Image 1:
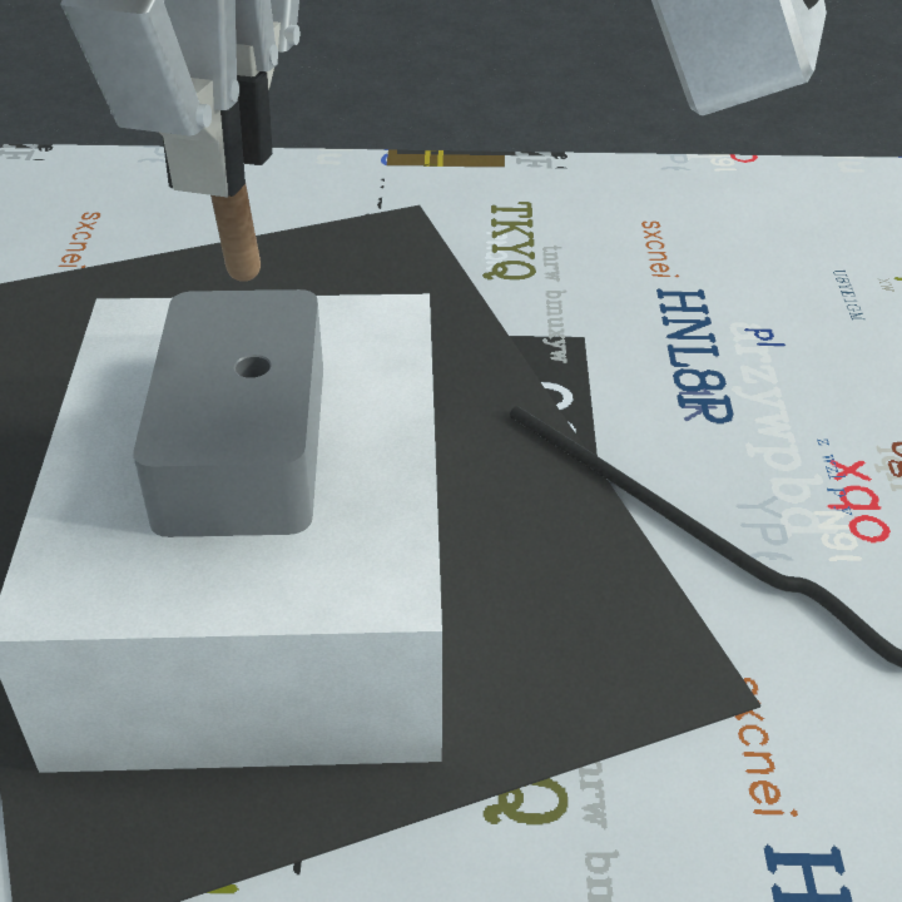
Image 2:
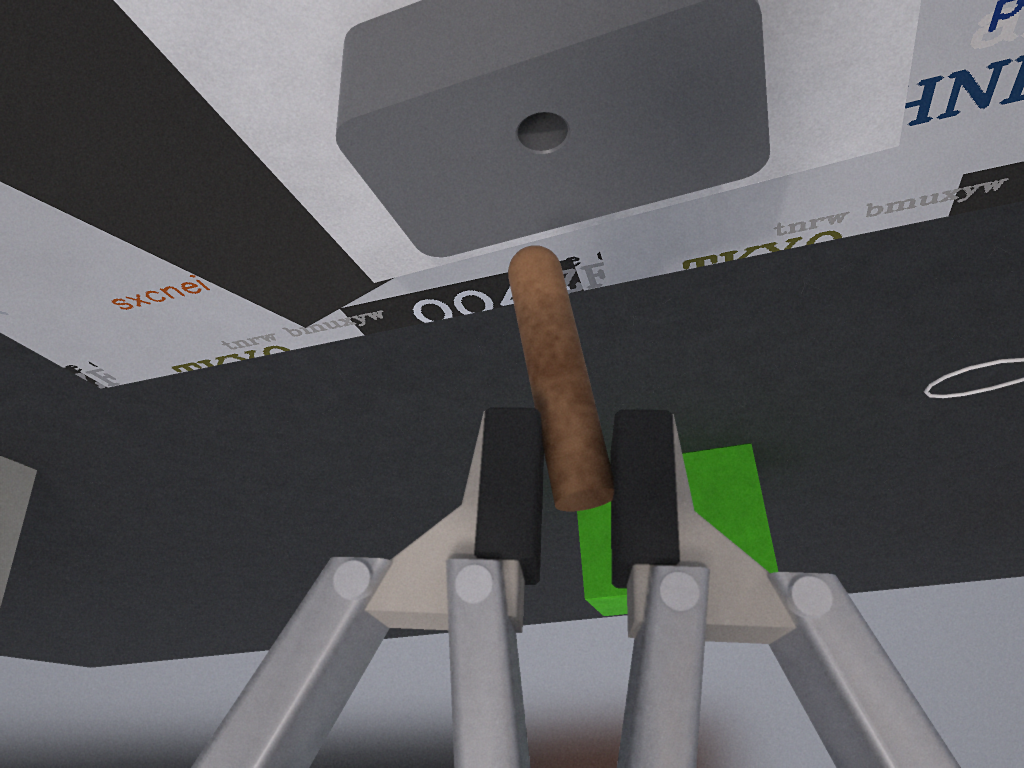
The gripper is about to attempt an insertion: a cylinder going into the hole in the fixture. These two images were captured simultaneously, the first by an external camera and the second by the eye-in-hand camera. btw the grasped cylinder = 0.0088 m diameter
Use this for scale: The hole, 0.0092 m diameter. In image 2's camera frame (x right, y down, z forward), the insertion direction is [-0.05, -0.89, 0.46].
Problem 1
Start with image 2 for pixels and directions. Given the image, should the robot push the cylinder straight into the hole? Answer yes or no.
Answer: No. Swing the cylinder's rear end 7 degrees left, pivoting on its tip. Shift the cylinder 3.8 mm right. Then push it straight in.
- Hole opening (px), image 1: [252, 366]
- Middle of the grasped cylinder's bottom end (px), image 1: [245, 277]
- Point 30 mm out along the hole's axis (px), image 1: [239, 272]
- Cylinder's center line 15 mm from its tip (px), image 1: [236, 230]
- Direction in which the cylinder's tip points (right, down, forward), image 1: [0.02, 0.65, 0.76]
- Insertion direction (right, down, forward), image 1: [-0.01, 0.74, 0.67]
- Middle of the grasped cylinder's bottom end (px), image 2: [530, 251]
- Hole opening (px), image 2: [542, 133]
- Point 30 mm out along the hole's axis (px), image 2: [554, 267]
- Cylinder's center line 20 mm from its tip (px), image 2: [553, 354]
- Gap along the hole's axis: 26.1 mm
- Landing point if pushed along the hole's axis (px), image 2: [522, 136]
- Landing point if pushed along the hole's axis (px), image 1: [256, 357]
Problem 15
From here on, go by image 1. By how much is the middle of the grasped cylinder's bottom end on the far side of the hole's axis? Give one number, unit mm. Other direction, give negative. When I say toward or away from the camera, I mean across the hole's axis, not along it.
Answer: 3.6
